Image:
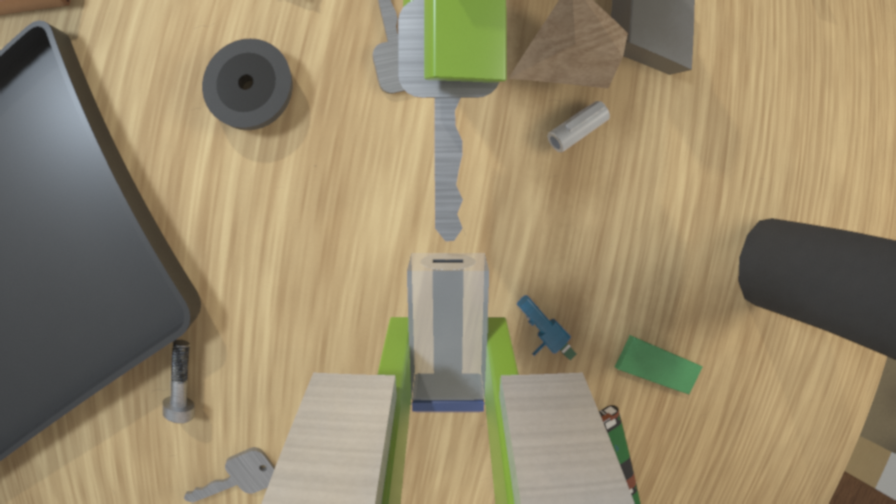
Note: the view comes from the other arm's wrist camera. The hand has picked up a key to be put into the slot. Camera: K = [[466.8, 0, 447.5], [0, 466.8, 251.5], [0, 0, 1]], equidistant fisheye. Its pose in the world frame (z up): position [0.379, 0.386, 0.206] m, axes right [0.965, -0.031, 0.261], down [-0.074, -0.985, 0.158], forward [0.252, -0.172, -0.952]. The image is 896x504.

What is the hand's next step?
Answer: Roll the key 3 degrees clockwise, as seen from its tail end. Move the key 1.9 mm toward the viewer. Then guide it straight in.

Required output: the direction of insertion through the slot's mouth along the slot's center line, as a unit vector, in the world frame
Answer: [0.00, -0.99, -0.12]

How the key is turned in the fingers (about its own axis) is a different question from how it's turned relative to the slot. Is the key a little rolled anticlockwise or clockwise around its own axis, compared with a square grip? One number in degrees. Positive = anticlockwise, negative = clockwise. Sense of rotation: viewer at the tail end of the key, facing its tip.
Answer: -20

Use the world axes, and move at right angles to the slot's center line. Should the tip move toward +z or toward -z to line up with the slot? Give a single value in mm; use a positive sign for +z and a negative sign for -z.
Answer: +1.7

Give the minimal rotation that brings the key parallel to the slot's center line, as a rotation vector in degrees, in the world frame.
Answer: [0, 0, 0]

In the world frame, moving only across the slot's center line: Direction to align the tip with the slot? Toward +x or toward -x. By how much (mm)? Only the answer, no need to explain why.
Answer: -x, 0.8 mm
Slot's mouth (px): (447, 261)
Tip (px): (449, 239)
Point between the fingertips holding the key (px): (451, 82)
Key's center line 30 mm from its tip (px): (449, 108)
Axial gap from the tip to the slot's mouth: 4.6 mm
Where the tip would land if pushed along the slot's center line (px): (449, 258)
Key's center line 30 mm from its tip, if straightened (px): (449, 108)
